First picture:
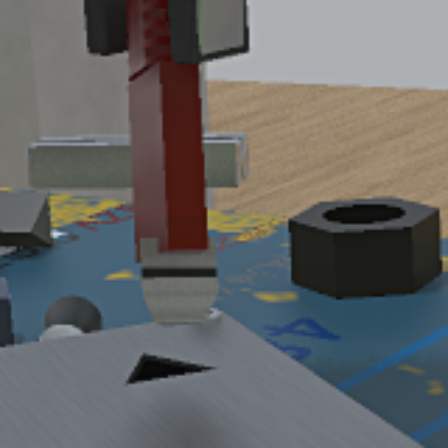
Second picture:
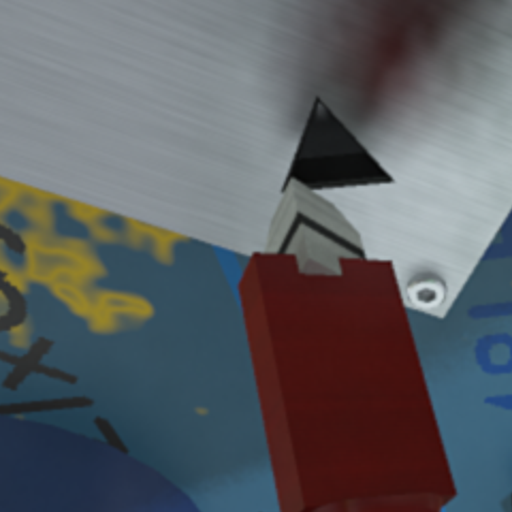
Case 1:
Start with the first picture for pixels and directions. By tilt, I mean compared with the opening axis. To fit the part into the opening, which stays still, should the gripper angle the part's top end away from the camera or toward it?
Angle the top end 22 degrees toward the camera.
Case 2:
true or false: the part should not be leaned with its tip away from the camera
false
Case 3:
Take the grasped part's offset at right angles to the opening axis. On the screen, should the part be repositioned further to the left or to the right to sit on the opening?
It should be repositioned further to the left.
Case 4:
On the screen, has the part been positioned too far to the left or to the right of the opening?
It has been positioned too far to the right.
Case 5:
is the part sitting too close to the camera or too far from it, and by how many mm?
too close to the camera, 2.5 mm
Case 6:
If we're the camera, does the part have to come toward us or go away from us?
away from us
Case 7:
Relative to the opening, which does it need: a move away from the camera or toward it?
away
